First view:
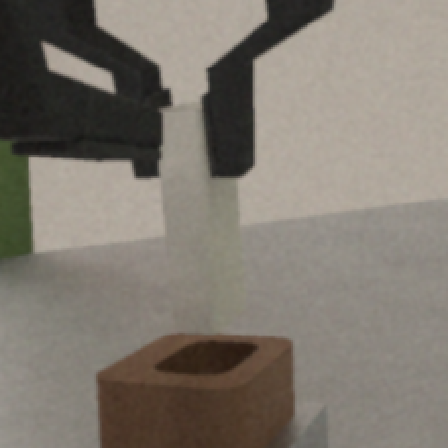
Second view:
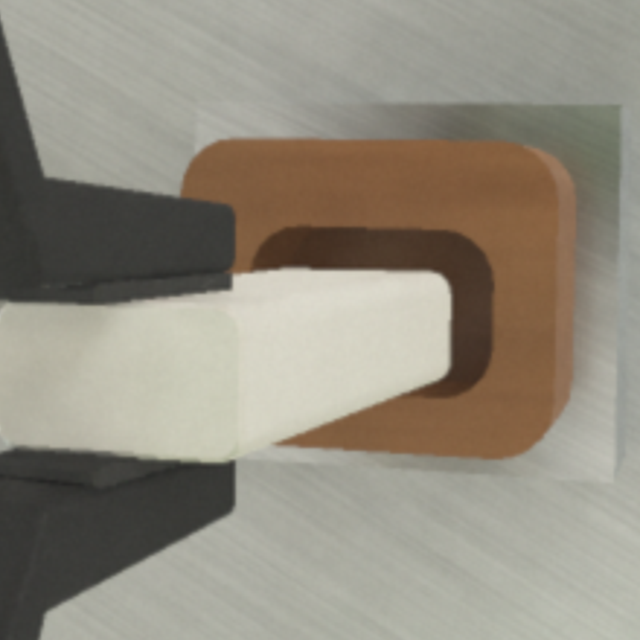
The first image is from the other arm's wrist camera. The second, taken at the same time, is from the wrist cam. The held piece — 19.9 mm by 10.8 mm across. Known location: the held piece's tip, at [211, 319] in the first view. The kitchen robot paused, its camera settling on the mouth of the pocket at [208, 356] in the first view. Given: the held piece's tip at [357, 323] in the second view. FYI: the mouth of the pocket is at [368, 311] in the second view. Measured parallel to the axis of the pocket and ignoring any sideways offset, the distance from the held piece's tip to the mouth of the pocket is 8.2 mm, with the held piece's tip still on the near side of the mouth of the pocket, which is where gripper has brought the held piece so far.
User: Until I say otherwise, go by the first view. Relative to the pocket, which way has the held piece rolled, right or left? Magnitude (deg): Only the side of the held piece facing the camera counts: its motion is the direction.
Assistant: right, 1 degree
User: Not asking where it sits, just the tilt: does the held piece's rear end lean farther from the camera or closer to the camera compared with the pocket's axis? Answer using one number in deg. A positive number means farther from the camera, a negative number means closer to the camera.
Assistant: -6
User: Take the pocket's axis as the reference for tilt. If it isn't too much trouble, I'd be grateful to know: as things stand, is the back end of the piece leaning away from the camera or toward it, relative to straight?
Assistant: Toward
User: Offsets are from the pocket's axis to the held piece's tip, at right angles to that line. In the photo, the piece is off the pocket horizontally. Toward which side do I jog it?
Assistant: The left side
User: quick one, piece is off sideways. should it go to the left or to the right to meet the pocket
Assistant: to the left
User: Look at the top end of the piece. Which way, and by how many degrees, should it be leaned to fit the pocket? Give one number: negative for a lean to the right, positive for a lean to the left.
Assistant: -2°
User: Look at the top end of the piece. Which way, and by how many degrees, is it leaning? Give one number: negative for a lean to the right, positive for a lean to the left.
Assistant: +2°
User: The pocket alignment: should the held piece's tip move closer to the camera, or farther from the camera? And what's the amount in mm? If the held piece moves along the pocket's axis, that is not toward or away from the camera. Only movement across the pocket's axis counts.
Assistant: closer, 0.6 mm
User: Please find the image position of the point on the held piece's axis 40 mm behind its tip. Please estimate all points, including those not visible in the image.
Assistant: [196, 141]
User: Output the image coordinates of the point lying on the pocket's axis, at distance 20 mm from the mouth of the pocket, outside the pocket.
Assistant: [205, 268]
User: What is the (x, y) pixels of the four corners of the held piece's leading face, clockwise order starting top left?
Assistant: [170, 333], [205, 305], [248, 306], [218, 336]
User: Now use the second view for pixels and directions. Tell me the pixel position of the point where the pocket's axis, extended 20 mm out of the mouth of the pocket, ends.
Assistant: [315, 327]
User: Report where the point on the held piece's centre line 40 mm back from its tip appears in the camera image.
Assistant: [167, 366]
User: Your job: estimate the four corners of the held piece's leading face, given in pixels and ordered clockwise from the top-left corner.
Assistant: [267, 268], [451, 272], [451, 381], [267, 373]
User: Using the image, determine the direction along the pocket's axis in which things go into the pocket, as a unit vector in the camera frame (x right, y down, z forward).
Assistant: [0.23, 0.01, 0.97]
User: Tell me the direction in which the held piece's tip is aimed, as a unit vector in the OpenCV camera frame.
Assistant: [0.33, 0.01, 0.94]
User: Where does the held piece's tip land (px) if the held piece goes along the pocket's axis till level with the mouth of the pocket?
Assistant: [376, 317]
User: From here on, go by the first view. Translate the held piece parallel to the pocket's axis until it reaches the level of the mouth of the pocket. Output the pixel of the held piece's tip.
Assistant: [212, 355]
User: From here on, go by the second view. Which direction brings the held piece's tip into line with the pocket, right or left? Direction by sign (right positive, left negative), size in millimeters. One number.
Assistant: -0.9
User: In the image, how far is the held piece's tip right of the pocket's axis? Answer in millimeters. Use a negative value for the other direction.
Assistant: 0.9
